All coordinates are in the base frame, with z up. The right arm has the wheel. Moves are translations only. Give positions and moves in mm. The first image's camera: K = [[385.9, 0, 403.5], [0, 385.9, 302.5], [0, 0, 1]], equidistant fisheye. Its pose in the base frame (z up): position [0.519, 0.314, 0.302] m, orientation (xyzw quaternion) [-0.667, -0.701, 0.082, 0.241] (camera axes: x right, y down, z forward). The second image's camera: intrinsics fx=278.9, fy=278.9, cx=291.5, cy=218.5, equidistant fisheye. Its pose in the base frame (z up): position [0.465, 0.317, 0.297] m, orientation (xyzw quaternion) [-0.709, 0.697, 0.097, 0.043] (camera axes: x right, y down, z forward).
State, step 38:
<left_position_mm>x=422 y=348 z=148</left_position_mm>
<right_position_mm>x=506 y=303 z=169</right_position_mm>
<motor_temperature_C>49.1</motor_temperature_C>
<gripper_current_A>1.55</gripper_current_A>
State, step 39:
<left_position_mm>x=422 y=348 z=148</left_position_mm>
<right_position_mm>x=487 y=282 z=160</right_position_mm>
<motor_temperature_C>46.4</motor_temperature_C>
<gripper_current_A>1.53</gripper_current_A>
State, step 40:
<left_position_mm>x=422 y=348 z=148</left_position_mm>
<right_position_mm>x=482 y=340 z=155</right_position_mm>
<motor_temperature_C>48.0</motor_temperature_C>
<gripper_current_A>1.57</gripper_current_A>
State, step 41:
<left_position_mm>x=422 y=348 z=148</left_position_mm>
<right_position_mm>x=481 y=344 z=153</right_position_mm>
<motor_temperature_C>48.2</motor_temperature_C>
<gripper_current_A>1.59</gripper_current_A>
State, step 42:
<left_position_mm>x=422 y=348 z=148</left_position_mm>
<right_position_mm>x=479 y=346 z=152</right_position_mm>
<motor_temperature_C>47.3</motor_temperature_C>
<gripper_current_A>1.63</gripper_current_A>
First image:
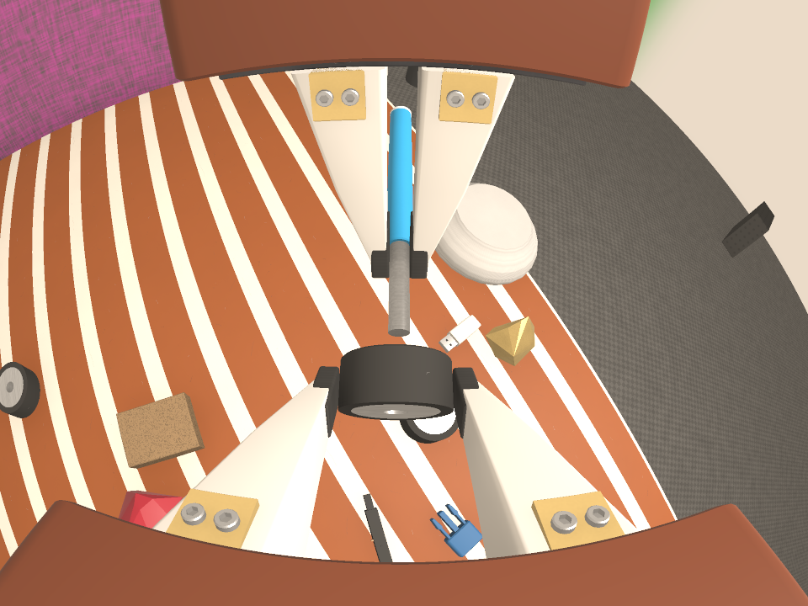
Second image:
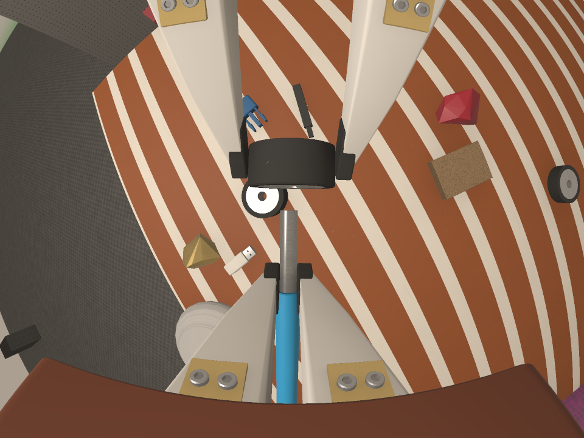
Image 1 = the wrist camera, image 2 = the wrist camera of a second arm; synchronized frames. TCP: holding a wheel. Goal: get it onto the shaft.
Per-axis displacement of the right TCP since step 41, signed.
x=-2 y=2 z=-1
